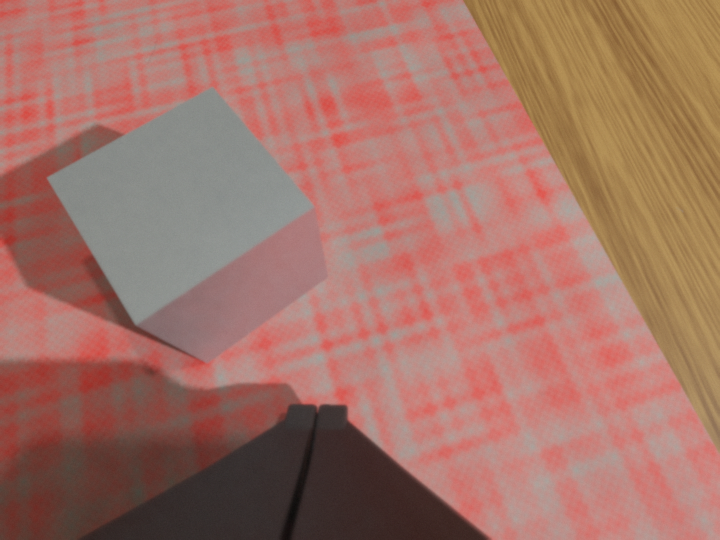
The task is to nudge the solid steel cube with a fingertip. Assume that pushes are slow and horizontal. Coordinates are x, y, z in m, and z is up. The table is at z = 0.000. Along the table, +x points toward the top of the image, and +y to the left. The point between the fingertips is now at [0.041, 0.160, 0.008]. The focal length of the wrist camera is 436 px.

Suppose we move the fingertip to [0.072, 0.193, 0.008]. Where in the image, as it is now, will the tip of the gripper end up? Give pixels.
[201, 305]

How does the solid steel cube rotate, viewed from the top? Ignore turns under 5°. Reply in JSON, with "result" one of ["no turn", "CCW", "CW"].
{"result": "CW"}
